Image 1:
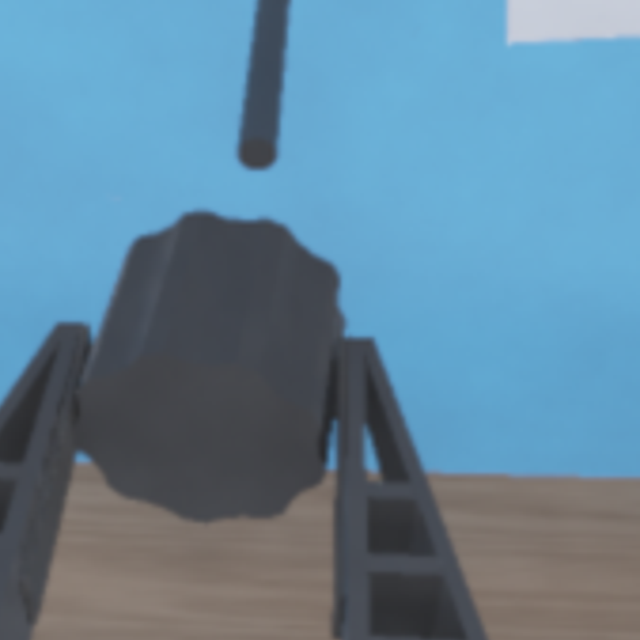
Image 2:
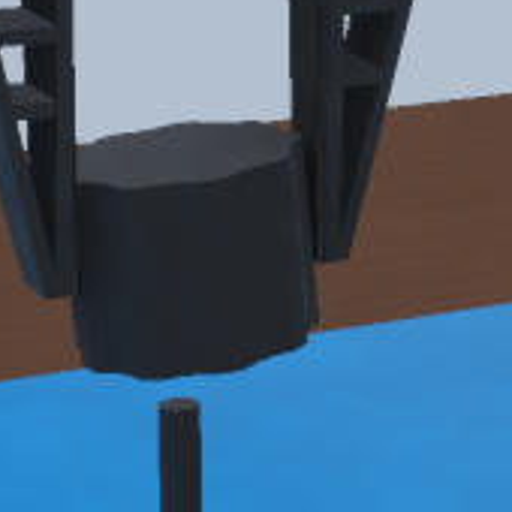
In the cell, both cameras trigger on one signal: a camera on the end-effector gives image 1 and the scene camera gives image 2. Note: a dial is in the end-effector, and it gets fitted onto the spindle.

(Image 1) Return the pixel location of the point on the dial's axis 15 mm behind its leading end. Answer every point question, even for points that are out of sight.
(211, 384)
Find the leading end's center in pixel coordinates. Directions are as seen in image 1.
(232, 296)
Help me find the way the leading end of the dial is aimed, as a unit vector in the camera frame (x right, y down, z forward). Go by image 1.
[0.12, -0.62, 0.78]
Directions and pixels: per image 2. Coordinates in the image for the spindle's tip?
(179, 403)
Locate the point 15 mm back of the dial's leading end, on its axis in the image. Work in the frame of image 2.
(186, 223)
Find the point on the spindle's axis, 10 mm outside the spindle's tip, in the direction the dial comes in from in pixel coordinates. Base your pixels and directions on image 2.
(177, 327)
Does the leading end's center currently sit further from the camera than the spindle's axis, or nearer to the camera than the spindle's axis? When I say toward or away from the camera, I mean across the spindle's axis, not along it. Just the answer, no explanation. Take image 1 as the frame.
Further
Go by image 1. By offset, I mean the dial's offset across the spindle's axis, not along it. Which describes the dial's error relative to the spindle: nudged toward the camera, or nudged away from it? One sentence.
It's nudged away from the camera.
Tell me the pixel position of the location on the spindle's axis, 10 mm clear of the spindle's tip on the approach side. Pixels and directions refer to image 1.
(251, 204)
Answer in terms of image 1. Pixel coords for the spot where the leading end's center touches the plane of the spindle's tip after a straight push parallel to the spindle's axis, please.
(240, 233)
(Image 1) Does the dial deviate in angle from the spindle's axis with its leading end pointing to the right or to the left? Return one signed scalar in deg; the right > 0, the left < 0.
+5
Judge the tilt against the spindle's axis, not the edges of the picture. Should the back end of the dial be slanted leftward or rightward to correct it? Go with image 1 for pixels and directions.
It should be slanted rightward.
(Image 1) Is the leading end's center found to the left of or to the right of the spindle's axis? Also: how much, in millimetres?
1 mm left
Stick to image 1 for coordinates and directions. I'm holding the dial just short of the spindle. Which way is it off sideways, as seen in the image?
Left.
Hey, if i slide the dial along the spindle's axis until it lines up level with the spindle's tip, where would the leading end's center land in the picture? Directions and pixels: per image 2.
(199, 436)
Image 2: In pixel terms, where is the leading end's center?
(198, 340)
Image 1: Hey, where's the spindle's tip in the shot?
(256, 154)
